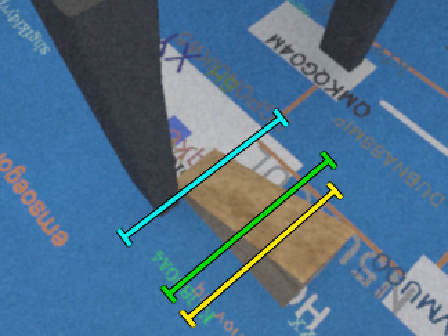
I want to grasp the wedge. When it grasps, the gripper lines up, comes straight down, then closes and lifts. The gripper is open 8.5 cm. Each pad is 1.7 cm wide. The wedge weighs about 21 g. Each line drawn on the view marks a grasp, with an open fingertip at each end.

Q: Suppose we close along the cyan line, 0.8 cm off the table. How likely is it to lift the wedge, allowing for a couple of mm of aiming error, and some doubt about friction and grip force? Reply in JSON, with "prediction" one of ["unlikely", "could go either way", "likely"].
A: {"prediction": "likely"}
